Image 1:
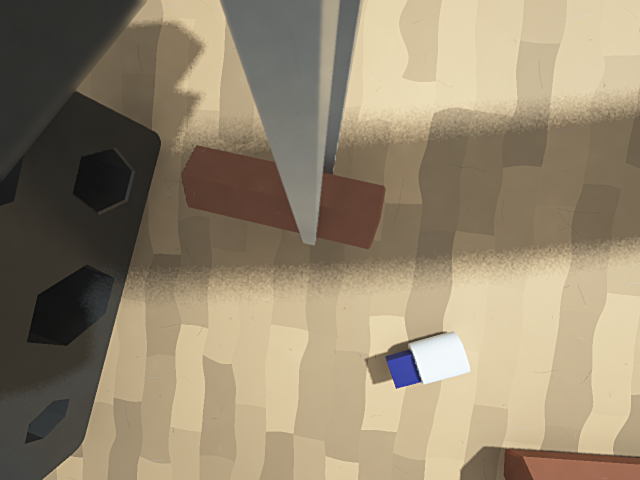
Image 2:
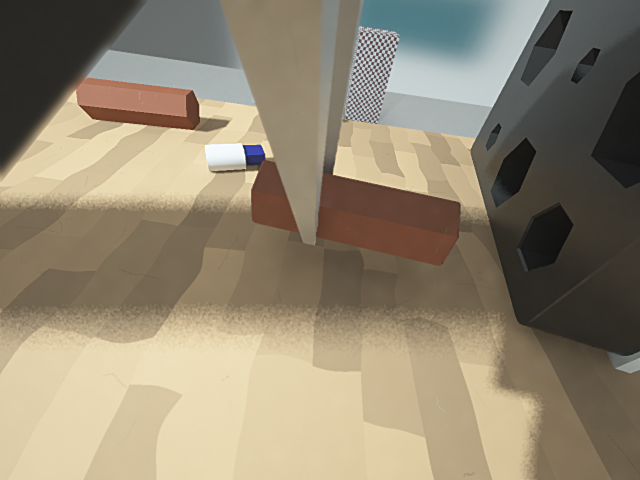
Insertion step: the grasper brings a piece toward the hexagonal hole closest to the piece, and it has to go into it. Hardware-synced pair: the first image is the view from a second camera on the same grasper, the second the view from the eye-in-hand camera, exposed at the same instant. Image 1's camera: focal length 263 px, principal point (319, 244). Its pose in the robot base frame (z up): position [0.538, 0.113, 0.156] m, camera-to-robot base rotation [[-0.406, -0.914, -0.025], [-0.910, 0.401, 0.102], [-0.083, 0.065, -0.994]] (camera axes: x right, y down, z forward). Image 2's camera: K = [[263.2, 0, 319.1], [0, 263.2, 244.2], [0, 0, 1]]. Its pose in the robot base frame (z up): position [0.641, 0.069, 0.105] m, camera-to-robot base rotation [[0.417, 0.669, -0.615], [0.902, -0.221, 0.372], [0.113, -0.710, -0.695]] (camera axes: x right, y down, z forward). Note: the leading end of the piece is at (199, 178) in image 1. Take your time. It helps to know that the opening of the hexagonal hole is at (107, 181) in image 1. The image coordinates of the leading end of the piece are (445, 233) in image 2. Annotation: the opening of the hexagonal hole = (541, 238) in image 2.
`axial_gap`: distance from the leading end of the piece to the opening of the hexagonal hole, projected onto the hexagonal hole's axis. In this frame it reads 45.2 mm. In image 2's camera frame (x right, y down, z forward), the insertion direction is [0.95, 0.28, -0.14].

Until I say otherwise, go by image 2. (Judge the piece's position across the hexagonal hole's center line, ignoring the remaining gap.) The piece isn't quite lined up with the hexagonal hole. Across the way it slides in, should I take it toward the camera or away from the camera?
away

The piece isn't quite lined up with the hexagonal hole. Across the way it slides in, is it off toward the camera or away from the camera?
toward

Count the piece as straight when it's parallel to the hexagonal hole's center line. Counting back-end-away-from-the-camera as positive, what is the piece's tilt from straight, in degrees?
-4.4 degrees

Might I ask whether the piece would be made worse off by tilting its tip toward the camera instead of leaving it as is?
No
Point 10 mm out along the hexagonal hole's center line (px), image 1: (125, 187)
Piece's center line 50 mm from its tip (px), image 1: (298, 200)
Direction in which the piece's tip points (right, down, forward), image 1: [-0.97, -0.23, 0.07]
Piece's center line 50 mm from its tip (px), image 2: (338, 209)
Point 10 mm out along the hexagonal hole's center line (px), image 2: (519, 232)
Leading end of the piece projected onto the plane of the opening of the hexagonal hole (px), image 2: (551, 262)
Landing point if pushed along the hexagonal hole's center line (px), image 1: (116, 150)

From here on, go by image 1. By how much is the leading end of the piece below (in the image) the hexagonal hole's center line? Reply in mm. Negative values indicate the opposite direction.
-16
